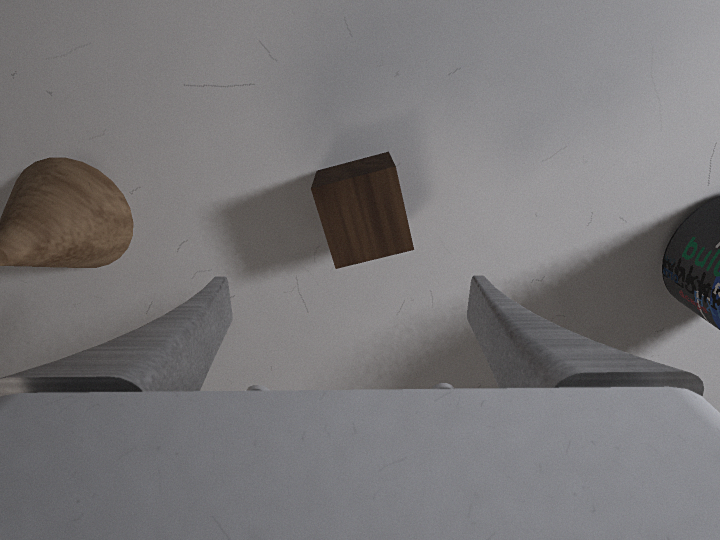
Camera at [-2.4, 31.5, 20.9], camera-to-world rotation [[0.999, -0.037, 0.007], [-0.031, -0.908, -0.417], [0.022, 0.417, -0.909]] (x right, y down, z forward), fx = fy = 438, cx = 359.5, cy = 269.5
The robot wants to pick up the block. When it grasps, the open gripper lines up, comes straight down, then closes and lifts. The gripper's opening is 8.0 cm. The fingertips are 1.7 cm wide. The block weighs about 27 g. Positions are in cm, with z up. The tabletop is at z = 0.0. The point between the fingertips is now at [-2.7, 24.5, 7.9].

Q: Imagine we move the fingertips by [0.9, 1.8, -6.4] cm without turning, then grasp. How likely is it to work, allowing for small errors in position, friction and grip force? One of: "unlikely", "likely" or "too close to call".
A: likely
